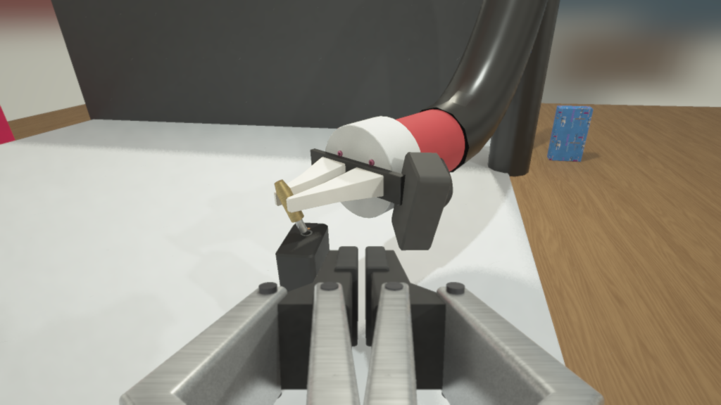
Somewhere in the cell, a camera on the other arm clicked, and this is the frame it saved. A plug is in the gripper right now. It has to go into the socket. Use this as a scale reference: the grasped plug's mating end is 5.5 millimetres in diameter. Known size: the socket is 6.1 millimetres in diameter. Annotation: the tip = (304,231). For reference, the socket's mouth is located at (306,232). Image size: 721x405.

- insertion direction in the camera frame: [0.02, 0.90, 0.44]
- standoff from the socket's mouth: 2.2 mm
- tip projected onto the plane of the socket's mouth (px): (304,234)
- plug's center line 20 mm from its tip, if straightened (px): (302,206)
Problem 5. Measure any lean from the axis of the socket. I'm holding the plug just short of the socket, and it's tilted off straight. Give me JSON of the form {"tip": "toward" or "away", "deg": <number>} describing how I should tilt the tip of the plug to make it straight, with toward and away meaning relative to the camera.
{"tip": "away", "deg": 6}
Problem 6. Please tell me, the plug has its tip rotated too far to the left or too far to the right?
Too far to the right.
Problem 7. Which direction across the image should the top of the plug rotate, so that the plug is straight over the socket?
Right
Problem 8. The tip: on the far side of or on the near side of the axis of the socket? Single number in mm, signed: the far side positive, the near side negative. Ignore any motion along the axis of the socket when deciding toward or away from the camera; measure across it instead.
-2.2
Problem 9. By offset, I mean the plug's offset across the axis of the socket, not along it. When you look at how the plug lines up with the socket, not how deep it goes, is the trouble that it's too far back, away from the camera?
No
